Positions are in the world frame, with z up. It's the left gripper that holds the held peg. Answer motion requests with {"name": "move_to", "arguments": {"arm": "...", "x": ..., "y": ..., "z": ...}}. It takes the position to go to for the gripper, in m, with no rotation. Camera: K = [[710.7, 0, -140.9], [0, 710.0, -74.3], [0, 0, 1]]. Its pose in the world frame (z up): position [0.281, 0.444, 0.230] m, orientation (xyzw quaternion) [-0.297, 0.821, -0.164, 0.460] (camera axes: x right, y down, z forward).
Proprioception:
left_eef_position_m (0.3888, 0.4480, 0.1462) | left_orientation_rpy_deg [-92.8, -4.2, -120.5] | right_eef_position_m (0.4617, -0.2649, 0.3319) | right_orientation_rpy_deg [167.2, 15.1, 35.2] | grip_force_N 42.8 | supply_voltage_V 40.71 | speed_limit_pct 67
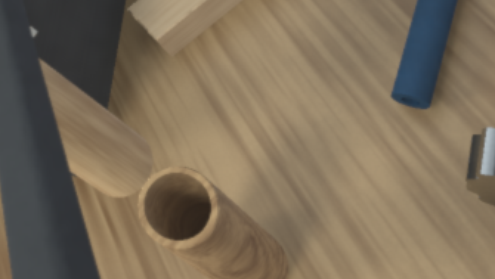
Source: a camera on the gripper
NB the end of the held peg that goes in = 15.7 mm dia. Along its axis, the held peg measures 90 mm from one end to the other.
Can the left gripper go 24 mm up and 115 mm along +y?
{"name": "move_to", "arguments": {"arm": "left", "x": 0.3888, "y": 0.5630, "z": 0.1702}}
